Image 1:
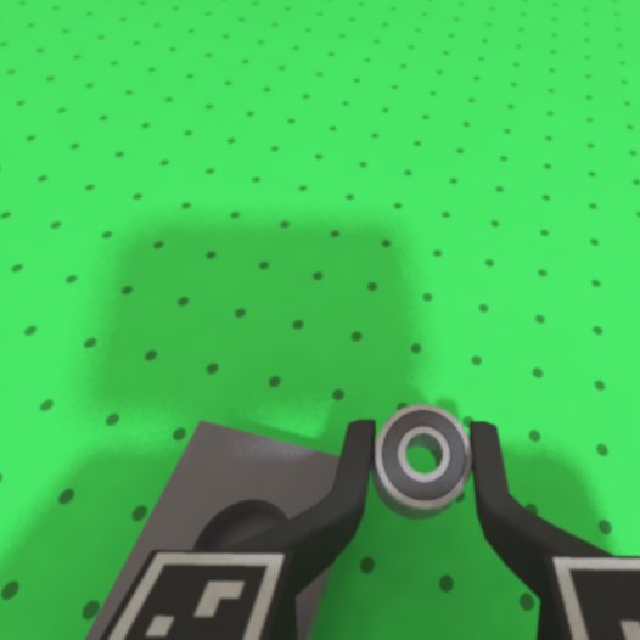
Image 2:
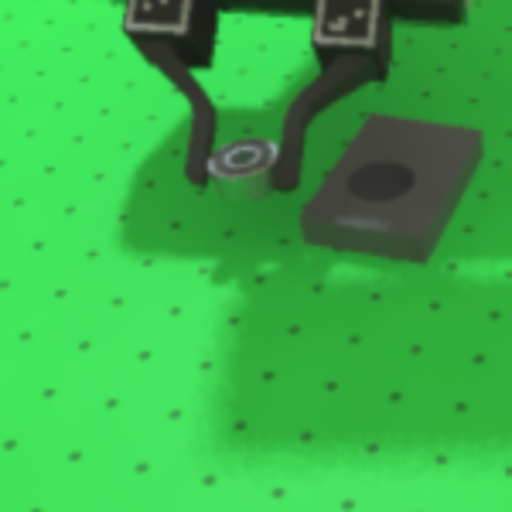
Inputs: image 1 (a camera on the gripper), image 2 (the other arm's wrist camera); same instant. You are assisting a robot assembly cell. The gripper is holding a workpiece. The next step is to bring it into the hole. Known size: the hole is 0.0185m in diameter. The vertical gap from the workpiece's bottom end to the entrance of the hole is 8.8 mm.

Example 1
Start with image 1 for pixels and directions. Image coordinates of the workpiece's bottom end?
(418, 465)
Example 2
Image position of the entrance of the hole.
(242, 556)
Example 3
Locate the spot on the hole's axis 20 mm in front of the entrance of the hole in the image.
(217, 531)
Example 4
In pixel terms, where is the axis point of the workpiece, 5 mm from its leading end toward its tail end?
(422, 457)
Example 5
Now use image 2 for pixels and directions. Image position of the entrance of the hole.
(381, 181)
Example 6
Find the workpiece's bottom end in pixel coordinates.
(250, 181)
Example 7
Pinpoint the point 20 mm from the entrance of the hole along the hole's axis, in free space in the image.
(372, 119)
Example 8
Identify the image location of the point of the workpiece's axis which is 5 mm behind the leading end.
(245, 165)
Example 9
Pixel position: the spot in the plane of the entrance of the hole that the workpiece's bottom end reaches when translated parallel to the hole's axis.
(257, 208)
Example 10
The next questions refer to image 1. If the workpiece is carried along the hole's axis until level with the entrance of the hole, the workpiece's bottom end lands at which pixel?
(416, 479)
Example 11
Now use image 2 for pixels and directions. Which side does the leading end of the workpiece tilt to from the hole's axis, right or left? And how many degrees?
right, 5 degrees
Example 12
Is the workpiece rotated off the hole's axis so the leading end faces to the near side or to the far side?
near side
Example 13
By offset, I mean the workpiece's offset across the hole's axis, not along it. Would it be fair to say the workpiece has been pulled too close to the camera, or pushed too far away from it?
pulled
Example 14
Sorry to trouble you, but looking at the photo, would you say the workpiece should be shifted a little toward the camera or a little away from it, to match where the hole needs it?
away
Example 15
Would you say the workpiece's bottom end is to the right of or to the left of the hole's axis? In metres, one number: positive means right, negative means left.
-0.033
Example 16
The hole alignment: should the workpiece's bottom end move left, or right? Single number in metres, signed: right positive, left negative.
+0.033
